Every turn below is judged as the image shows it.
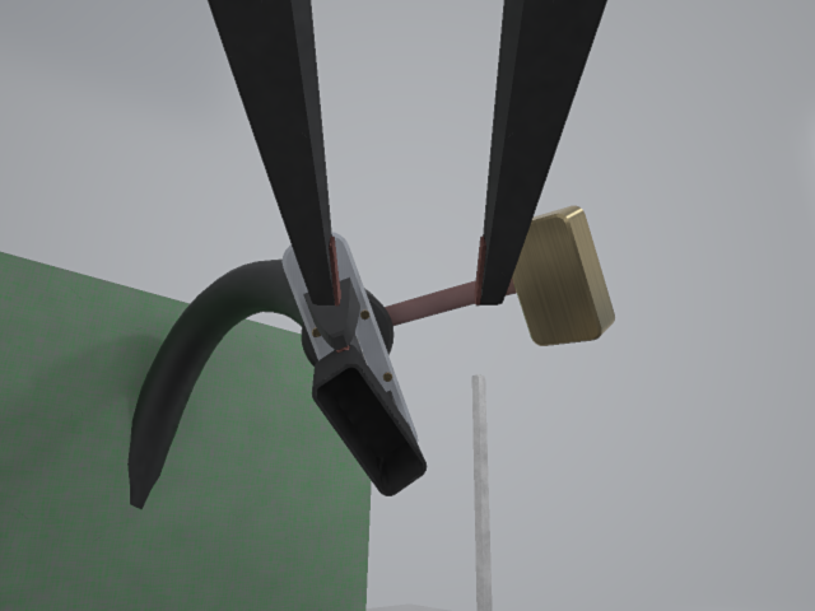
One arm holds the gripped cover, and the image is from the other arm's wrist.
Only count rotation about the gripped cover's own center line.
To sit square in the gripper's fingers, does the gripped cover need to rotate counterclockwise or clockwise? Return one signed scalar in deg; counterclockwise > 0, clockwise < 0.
-13.9
